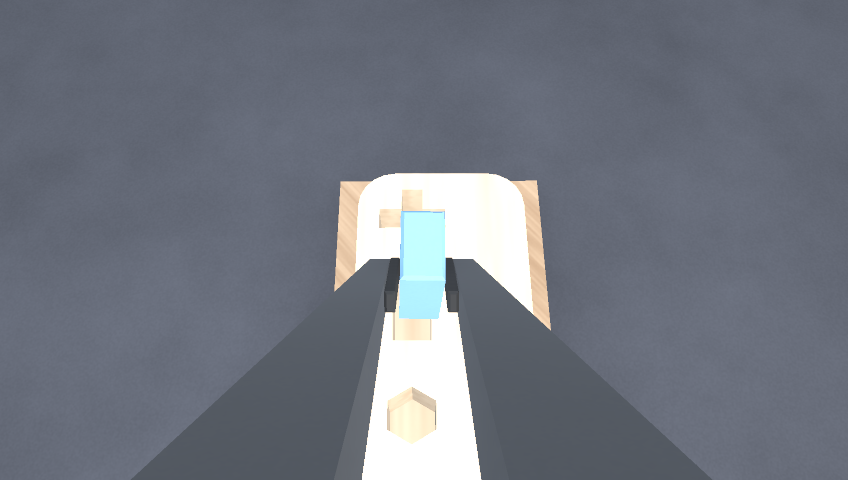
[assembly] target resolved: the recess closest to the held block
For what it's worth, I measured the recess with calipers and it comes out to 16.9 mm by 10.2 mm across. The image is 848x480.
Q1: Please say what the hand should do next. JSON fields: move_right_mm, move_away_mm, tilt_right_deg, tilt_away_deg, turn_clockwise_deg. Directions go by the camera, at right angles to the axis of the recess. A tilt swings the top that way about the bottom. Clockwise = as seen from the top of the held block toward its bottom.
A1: {"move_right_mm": -1.9, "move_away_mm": -0.6, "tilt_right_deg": -2, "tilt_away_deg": 0, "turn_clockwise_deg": 0}
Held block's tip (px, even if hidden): (418, 288)
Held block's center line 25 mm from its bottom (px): (422, 246)
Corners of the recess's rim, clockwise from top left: (393, 280), (430, 280), (431, 340), (392, 340)
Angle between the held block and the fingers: 38°
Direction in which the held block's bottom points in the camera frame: [-0.04, 0.43, 0.90]
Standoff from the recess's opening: 13.9 mm
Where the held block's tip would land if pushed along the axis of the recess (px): (418, 307)
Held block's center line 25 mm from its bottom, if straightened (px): (418, 245)
